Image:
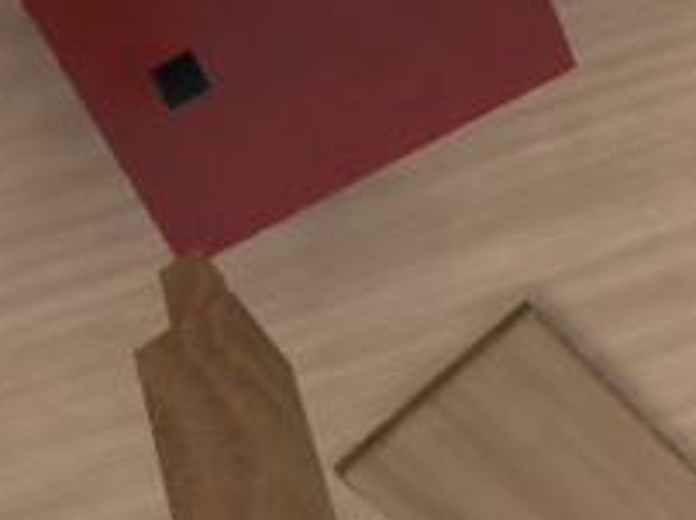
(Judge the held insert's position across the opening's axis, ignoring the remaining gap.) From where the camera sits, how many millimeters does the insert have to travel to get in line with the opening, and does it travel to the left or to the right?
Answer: 4 mm, to the right
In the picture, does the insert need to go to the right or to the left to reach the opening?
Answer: It needs to go to the right.
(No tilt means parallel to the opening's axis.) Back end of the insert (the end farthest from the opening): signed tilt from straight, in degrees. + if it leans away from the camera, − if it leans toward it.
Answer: 5°
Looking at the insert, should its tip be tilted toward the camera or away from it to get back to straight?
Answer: away
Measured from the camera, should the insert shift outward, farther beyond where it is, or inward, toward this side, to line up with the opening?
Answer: Inward
